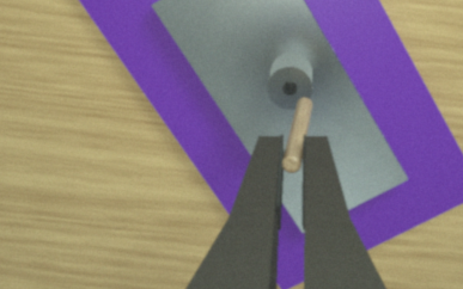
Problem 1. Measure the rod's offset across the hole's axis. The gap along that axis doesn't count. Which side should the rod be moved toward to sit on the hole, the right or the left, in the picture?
left

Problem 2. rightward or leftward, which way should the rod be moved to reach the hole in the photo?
leftward

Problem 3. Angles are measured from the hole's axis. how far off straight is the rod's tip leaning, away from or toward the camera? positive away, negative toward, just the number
-4°

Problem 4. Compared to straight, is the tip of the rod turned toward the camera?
Yes

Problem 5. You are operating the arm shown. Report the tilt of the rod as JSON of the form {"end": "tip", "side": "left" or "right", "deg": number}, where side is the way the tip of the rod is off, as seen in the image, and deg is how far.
{"end": "tip", "side": "right", "deg": 4}

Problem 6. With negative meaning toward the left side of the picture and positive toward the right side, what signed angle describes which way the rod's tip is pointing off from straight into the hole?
+4°
